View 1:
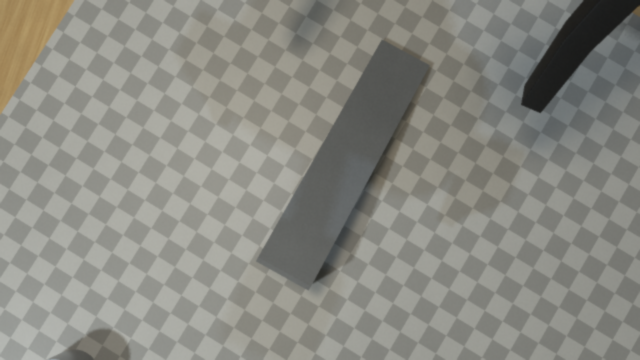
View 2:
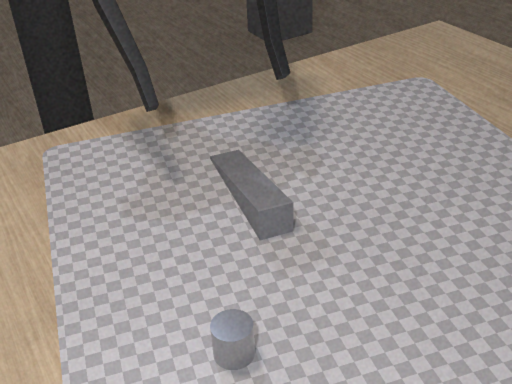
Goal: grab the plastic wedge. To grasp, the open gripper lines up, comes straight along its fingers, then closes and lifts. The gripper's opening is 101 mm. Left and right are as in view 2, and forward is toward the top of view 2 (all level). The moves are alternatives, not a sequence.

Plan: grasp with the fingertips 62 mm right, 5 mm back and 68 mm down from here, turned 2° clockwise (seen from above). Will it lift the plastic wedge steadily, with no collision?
No

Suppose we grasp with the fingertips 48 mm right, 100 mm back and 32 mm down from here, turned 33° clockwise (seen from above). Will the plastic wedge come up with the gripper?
No.

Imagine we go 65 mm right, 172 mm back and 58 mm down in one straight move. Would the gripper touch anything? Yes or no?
Yes

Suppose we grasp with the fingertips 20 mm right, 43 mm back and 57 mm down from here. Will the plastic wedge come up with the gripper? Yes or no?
Yes

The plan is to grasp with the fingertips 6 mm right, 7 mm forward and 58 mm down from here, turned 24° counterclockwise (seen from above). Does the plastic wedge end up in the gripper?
No.

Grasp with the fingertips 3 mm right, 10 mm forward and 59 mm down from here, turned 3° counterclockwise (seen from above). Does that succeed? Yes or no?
No

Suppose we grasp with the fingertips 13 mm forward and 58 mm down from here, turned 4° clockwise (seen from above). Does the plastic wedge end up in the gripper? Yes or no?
No

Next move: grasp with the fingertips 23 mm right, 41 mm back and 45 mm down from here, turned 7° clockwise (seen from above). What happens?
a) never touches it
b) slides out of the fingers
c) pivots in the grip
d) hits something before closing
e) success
a

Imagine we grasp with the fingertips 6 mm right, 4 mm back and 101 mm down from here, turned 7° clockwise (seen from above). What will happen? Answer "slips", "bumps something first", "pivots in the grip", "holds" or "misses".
bumps something first
